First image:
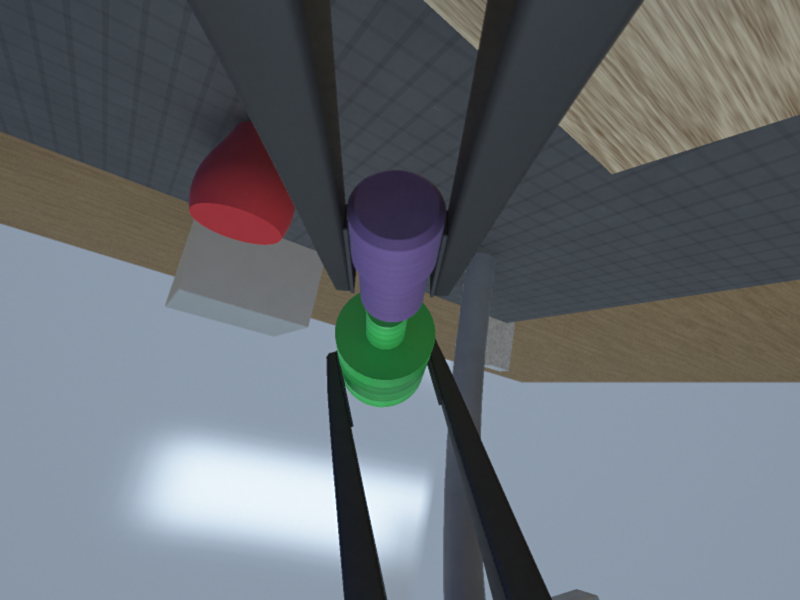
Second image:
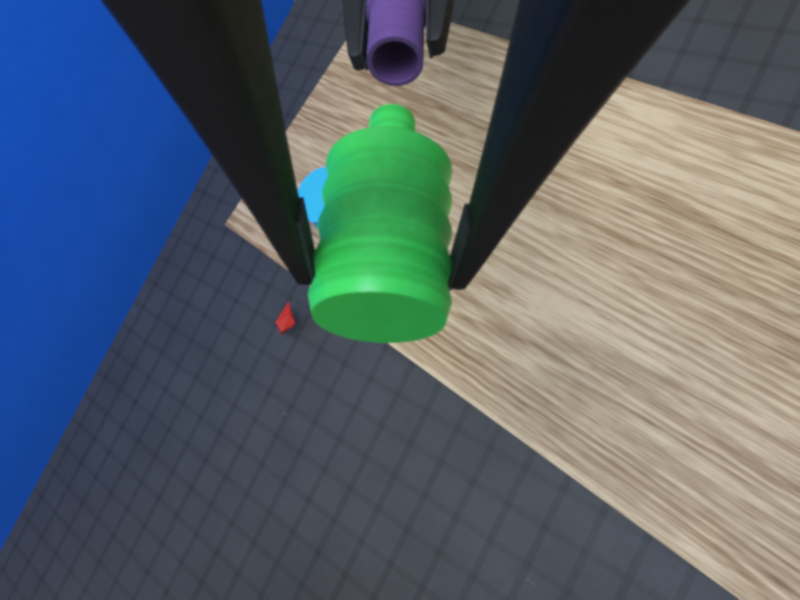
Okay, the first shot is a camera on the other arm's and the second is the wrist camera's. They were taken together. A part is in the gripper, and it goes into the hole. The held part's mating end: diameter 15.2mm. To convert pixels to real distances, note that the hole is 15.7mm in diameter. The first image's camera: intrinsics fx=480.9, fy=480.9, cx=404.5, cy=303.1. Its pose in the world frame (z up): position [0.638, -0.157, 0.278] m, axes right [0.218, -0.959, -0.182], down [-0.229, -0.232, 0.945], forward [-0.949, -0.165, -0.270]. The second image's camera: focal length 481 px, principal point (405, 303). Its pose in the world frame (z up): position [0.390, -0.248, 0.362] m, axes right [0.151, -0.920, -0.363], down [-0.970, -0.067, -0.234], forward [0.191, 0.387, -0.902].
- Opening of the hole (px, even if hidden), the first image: (392, 293)
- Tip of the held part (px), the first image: (387, 308)
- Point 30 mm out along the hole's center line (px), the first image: (390, 330)
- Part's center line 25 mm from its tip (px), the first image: (385, 334)
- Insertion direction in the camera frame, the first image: [0.05, -0.43, -0.90]
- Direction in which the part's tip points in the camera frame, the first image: [0.07, -0.42, -0.90]
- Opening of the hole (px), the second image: (395, 62)
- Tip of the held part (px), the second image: (392, 121)
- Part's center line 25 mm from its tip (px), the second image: (388, 182)
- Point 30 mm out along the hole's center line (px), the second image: (392, 130)
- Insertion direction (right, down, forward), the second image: [0.02, -0.91, 0.41]
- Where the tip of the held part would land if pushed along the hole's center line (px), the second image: (394, 74)
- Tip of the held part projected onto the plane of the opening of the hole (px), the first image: (388, 279)
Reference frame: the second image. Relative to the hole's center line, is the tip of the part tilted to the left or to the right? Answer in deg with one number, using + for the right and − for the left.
1
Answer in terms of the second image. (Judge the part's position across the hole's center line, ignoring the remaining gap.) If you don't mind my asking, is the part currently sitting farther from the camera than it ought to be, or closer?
farther
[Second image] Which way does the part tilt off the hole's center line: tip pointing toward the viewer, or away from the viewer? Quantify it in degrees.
0°
